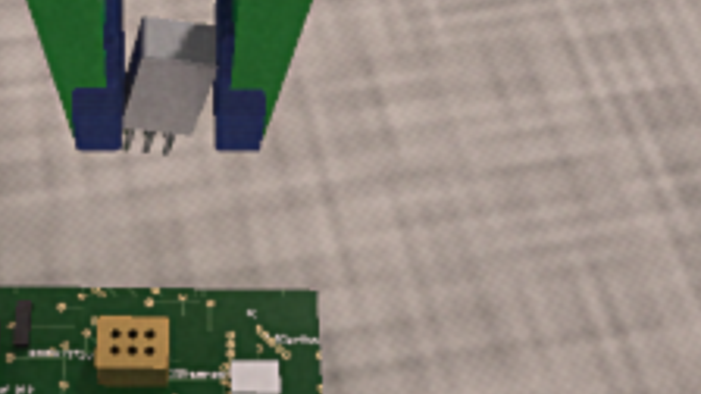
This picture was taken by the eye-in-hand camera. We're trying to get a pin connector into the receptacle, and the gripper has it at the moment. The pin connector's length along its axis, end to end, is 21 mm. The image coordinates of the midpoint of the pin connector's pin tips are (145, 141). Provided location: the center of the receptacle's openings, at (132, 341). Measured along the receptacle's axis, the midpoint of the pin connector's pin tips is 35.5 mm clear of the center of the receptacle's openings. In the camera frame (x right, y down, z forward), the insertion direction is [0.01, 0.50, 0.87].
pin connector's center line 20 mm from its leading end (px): (179, 45)
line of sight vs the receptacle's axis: 21.6°
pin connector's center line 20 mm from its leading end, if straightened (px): (142, 48)
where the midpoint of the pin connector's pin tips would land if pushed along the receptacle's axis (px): (150, 262)
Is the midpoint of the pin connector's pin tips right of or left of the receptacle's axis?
right
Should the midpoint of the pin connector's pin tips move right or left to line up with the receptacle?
left
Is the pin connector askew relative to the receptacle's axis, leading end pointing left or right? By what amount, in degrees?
left, 11.8°
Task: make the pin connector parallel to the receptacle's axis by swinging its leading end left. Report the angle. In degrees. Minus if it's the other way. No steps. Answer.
-11.8
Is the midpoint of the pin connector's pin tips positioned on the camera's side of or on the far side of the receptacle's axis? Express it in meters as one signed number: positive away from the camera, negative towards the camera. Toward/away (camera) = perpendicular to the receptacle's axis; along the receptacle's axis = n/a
0.0126
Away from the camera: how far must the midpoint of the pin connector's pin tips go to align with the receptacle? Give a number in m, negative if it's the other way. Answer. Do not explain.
-0.0126
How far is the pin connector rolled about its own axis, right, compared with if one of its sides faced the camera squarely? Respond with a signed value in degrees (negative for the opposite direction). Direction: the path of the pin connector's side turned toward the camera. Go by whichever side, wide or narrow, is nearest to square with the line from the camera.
14.9
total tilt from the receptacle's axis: 11.9°
